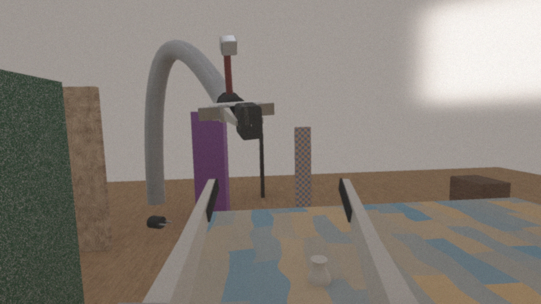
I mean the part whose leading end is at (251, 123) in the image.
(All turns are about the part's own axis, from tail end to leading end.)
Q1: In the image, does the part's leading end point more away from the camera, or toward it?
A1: toward
